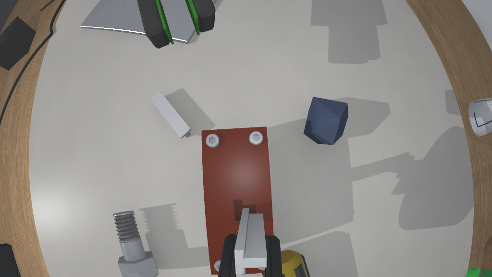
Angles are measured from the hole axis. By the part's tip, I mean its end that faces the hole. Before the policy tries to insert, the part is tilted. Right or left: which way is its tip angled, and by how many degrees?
Right, 3 degrees
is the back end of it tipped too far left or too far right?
left
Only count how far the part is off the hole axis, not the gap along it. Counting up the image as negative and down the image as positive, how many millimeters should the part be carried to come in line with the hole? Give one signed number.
-3.0 mm
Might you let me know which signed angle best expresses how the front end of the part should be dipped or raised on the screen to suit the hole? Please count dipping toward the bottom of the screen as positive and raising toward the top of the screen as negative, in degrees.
+9°
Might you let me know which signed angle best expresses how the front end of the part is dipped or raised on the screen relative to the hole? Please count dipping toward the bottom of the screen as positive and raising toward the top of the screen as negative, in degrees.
-9°
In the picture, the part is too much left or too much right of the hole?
Too much right
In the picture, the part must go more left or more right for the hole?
More left
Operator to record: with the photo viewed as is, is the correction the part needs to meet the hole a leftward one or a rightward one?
Leftward
